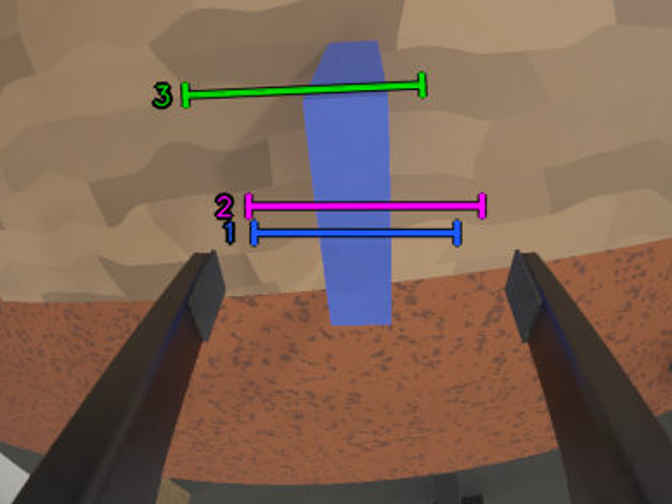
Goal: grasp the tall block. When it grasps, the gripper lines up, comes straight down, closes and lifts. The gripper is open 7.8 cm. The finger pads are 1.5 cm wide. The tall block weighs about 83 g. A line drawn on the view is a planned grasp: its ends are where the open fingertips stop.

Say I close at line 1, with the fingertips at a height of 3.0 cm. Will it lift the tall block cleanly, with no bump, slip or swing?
Yes.
